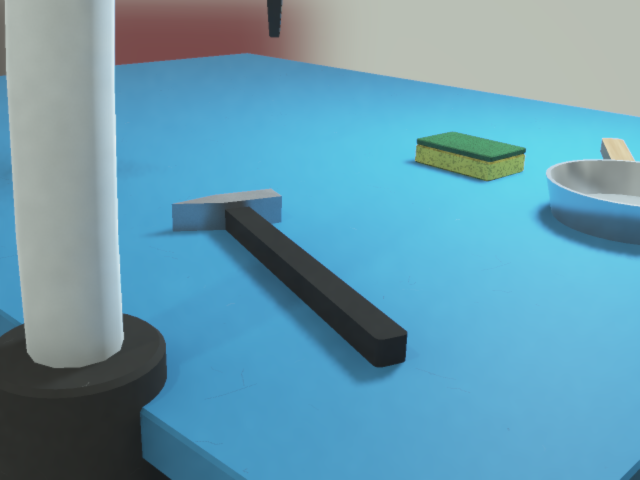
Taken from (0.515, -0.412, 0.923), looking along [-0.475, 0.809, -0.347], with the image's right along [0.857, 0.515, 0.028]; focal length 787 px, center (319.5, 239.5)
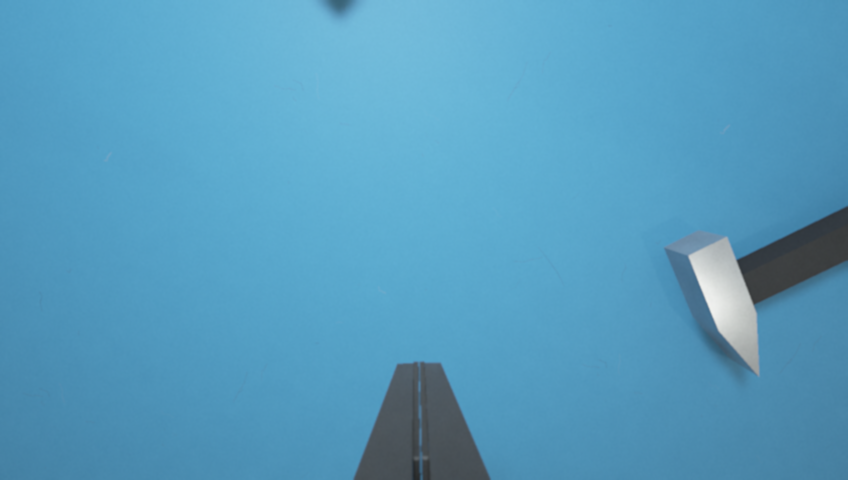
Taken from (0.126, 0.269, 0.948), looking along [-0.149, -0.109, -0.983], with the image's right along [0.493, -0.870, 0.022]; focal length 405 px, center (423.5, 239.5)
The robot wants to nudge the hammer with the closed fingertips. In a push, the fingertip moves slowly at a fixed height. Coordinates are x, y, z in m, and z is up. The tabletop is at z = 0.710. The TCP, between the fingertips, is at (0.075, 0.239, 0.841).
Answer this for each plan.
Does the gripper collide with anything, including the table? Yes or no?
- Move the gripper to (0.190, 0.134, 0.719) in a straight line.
No
